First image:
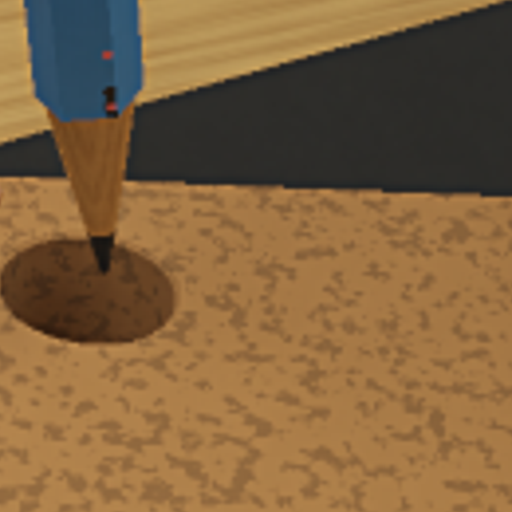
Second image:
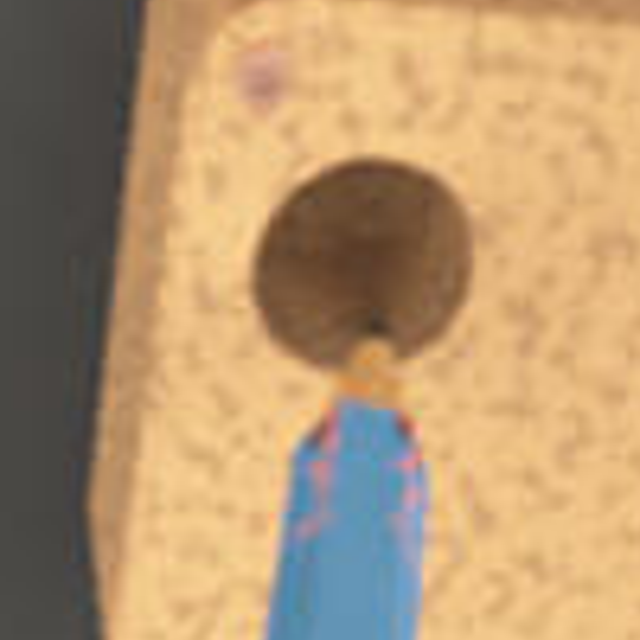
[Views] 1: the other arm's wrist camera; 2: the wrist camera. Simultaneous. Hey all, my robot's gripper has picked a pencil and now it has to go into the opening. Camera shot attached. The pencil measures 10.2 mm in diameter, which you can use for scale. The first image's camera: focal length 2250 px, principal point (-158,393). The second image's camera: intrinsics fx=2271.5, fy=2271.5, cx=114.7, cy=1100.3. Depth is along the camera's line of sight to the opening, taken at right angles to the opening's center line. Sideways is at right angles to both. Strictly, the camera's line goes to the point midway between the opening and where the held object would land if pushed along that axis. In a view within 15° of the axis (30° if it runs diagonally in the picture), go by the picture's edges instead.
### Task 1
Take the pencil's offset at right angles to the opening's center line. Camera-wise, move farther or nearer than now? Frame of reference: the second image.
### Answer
Nearer
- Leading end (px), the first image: (104,269)
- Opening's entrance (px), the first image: (87,286)
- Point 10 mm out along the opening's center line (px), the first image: (100,205)
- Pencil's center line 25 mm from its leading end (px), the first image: (86,61)
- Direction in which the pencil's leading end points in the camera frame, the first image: [0.15, 0.73, 0.67]
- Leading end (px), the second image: (378,324)
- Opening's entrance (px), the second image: (364,273)
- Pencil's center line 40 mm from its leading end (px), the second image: (346,598)
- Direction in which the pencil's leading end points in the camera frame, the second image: [0.14, -0.70, 0.70]
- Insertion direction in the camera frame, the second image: [-0.06, -0.69, 0.72]
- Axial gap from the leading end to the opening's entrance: 4.0 mm
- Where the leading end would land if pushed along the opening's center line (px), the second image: (370,303)
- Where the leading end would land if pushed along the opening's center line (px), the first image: (99,301)
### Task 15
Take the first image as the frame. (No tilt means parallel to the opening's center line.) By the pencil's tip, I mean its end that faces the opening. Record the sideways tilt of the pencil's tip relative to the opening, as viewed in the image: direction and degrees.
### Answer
Right, 11°
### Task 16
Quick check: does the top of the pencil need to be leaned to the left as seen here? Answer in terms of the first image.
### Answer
No.
